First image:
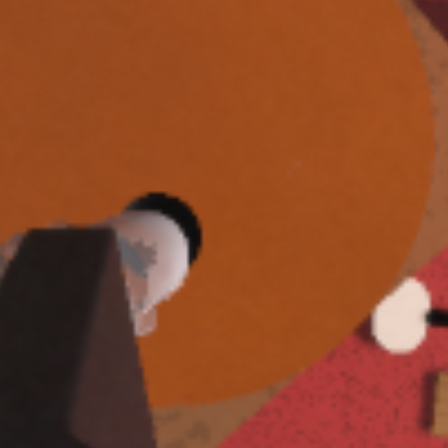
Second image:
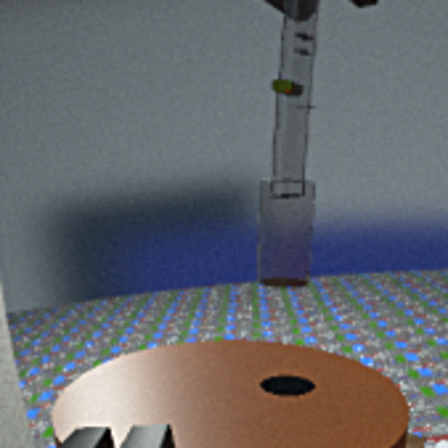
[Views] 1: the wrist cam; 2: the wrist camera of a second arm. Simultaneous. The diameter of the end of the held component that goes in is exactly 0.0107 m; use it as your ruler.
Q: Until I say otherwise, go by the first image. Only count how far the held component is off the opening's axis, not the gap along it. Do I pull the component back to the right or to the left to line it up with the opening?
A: left
